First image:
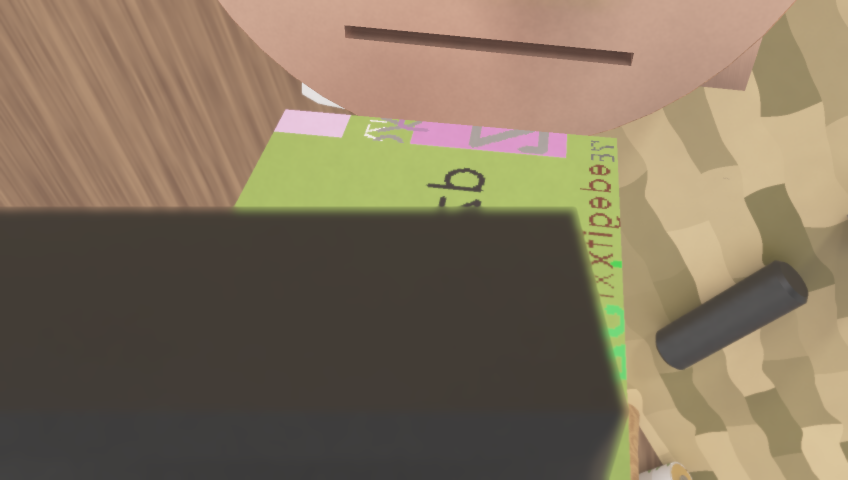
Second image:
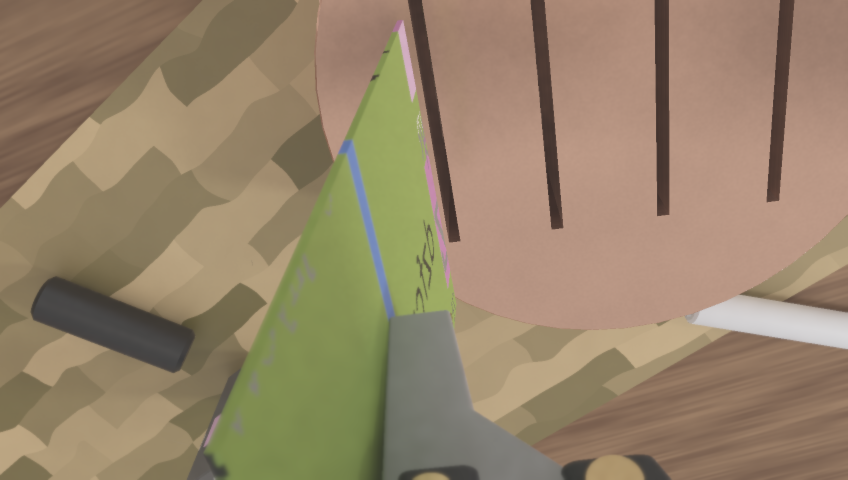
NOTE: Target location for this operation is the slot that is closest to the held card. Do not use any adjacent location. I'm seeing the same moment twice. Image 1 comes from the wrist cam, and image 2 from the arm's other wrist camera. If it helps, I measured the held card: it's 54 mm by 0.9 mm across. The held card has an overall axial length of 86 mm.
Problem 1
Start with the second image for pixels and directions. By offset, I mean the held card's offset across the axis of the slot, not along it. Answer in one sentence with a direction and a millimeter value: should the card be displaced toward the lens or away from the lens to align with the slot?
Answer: It should be displaced 2 mm away from the lens.
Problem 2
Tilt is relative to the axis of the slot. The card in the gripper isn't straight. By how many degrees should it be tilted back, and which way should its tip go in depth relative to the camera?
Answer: 3°, tip away from the camera
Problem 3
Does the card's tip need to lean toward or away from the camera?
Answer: It needs to lean away from the camera.
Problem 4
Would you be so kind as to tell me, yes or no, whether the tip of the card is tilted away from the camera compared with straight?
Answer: No
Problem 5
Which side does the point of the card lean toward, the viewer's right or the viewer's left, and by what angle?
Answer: The viewer's right, 3°
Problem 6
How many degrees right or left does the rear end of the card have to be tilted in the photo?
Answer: 3° right.
